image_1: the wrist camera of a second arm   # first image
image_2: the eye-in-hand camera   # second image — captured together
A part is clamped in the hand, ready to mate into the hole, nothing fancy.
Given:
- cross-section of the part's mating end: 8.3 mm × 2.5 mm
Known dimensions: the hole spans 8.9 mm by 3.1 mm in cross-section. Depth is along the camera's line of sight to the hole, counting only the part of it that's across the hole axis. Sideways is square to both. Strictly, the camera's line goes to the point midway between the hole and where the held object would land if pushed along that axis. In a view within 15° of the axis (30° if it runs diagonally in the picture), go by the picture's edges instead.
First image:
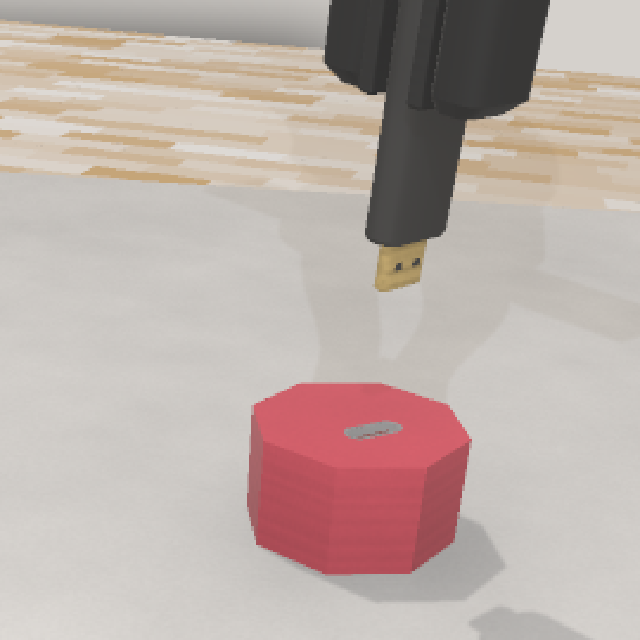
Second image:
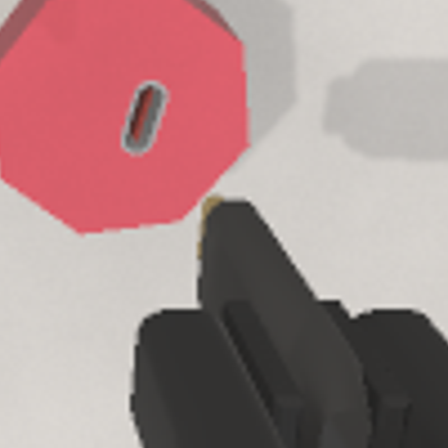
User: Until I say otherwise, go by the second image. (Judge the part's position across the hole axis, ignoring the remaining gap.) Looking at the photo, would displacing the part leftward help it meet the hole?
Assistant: Yes
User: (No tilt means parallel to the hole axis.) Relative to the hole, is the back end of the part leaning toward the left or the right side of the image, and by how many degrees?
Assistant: Toward the right side, 3 degrees
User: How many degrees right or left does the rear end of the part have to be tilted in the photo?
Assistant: 3° left.
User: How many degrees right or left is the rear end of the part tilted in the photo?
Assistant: 3° right.
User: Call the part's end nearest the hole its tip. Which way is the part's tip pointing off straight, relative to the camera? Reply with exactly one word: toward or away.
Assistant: toward
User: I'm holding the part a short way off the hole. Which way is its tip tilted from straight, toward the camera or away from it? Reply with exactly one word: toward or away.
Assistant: toward
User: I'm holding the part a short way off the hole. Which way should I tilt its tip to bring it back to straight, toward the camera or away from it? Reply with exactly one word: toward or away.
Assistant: away
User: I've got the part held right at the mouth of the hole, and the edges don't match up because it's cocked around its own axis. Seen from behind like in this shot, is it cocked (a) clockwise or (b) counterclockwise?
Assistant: b
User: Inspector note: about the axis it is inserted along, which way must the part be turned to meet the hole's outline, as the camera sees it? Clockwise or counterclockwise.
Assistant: clockwise
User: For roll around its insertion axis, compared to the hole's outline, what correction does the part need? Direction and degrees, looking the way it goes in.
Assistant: Clockwise 13°
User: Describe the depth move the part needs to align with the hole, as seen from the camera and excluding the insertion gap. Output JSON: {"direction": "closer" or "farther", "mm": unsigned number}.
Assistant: {"direction": "closer", "mm": 6.0}
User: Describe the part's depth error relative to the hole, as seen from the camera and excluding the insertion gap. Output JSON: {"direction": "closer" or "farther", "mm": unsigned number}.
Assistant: {"direction": "farther", "mm": 6.0}
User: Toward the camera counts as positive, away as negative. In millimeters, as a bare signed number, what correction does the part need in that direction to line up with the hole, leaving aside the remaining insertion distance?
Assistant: 6.0
